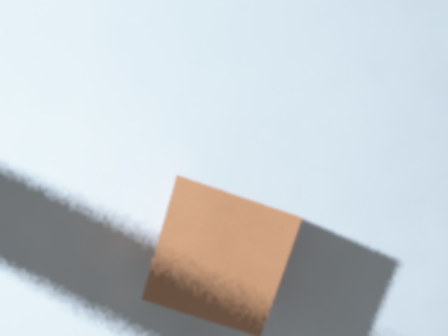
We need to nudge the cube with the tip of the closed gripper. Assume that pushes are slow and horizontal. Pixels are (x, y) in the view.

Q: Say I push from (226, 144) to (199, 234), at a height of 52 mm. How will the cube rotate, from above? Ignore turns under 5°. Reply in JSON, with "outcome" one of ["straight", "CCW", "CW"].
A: {"outcome": "CCW"}
